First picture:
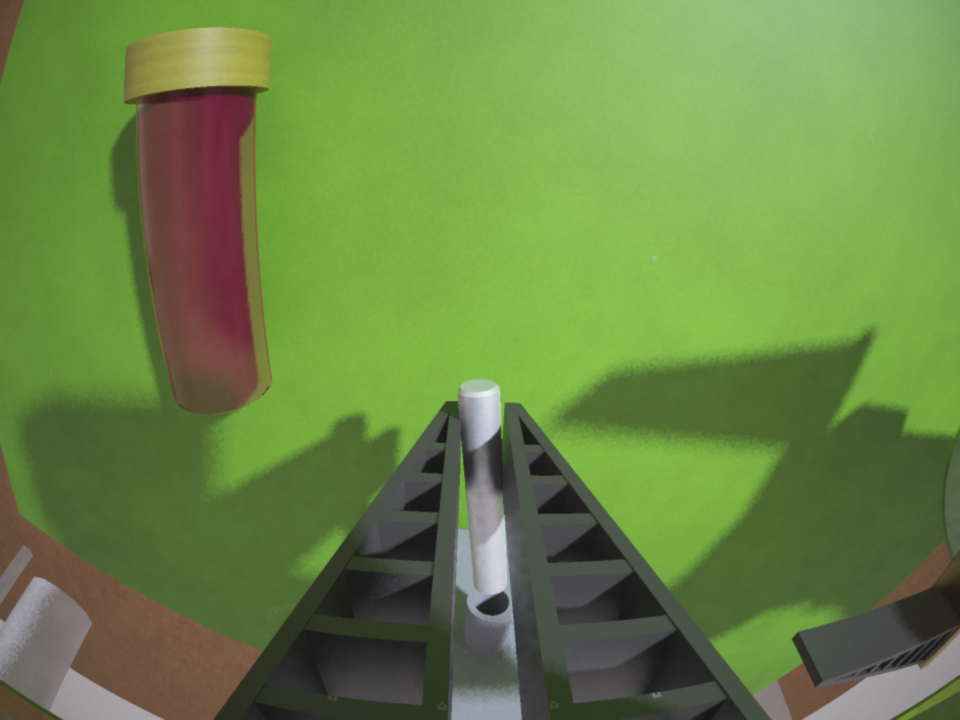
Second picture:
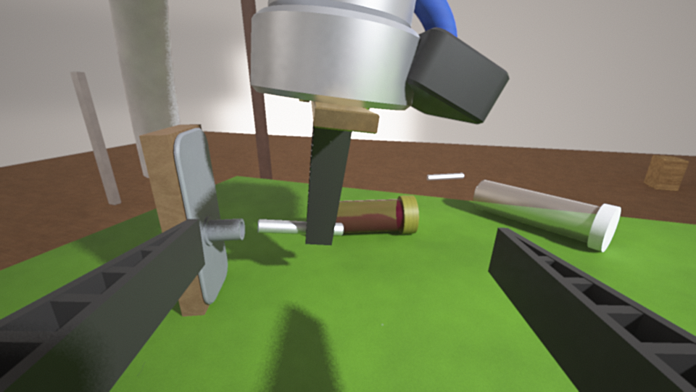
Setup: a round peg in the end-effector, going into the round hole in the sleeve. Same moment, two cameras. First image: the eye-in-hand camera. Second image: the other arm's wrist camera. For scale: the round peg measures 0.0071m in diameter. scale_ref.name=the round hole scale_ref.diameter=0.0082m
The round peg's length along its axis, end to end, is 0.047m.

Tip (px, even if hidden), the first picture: [490, 584]
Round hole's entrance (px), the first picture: [491, 601]
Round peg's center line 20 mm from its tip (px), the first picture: [486, 513]
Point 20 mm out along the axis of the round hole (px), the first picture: [499, 548]
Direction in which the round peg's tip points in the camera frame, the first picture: [0.06, 0.95, 0.32]
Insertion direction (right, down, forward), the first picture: [-0.06, 0.89, 0.46]
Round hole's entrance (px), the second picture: [242, 229]
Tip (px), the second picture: [258, 225]
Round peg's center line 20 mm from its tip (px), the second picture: [295, 227]
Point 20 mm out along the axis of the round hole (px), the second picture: [280, 227]
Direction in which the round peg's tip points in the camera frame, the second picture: [-0.97, -0.07, -0.25]
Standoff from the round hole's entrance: 8 mm
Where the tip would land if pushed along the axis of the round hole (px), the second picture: [242, 226]
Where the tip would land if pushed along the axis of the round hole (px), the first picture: [487, 604]
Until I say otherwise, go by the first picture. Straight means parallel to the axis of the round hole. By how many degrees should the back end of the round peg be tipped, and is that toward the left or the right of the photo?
8°, toward the right.
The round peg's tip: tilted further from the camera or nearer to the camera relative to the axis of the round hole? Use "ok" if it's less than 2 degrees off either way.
Nearer
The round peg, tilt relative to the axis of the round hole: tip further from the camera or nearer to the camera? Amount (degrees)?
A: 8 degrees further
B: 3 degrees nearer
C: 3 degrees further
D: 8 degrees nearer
D
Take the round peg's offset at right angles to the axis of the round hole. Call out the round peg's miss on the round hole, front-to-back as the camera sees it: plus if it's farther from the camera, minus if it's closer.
-1 mm
